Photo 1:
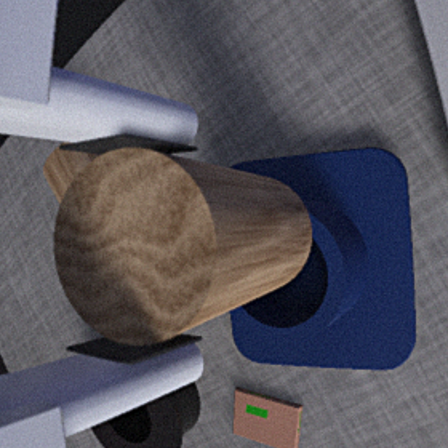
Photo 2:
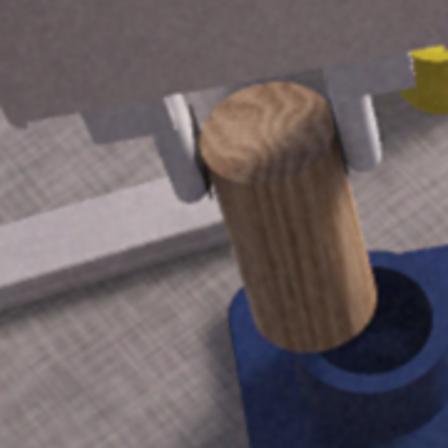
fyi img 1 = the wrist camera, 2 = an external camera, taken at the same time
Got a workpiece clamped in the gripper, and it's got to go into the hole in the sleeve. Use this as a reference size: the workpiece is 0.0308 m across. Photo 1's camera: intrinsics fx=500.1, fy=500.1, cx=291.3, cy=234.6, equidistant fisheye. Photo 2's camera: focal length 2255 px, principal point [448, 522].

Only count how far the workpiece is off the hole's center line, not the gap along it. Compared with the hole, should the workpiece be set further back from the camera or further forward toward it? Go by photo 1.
Further back
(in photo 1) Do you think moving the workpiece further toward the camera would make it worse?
Yes
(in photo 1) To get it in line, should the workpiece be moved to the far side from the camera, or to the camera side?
To the far side from the camera, 4 mm.
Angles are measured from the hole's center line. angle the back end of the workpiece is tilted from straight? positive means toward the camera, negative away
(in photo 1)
+9.0°
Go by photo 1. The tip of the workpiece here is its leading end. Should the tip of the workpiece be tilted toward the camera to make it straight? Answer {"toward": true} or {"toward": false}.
{"toward": true}
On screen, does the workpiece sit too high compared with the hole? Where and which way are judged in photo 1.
Yes
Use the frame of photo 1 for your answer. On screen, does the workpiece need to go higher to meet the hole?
No
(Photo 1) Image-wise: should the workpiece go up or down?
Down
